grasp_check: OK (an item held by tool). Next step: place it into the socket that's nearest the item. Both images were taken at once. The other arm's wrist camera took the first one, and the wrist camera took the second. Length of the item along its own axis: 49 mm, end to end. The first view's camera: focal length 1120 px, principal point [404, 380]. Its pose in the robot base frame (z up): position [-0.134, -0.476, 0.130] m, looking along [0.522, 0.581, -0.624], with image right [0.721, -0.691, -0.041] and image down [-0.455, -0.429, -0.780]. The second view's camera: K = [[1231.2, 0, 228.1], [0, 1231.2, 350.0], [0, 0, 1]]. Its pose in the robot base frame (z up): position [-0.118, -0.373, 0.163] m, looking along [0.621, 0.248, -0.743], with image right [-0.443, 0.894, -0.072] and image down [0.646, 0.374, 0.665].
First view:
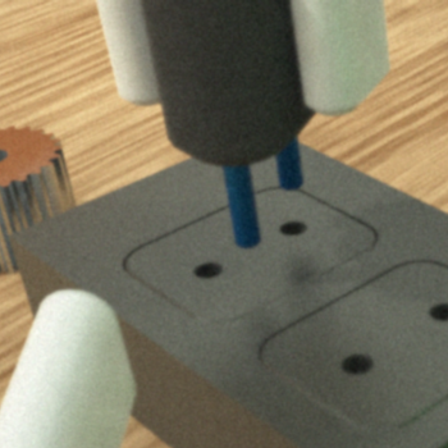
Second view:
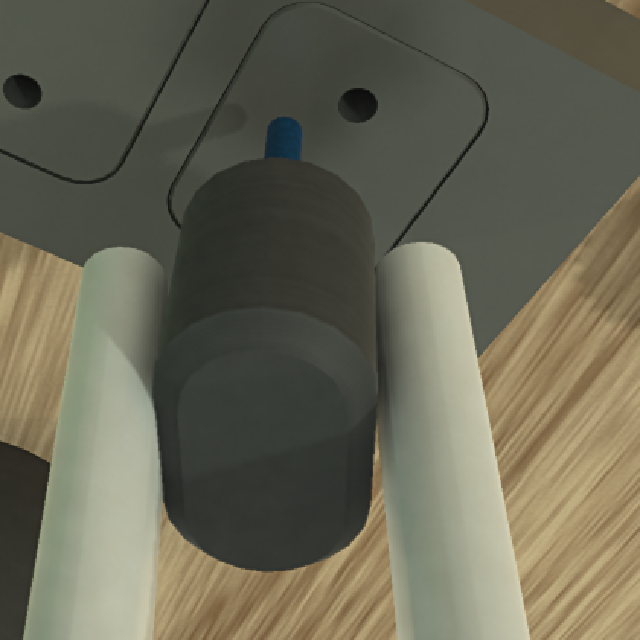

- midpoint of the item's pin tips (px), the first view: [271, 213]
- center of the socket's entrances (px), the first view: [251, 248]
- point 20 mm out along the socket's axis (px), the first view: [236, 146]
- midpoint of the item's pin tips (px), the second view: [284, 195]
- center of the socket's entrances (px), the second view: [321, 161]
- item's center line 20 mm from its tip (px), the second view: [277, 290]
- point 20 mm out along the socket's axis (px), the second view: [318, 252]
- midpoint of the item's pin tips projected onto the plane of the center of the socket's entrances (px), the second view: [286, 162]
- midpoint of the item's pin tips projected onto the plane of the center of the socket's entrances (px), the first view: [276, 251]
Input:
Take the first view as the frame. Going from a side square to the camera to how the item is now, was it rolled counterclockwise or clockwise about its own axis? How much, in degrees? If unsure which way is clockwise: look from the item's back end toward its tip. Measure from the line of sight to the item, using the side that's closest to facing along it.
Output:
clockwise, 27 degrees
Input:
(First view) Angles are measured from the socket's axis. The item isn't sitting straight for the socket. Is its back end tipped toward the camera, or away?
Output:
Toward
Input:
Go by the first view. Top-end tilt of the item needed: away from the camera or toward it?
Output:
The top end needs tilting 2° away from the camera.
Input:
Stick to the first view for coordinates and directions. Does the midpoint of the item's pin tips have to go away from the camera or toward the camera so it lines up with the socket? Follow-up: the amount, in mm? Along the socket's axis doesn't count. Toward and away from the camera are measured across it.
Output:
away, 2 mm
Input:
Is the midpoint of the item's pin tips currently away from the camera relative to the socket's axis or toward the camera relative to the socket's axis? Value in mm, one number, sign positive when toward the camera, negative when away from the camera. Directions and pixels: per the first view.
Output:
2
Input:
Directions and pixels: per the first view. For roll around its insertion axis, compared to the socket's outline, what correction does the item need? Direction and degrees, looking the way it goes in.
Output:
Clockwise 28°
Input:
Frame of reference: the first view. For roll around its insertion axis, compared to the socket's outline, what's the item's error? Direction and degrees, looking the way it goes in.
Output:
Counterclockwise 28°
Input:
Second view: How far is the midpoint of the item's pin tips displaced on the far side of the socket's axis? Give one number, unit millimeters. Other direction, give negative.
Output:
0
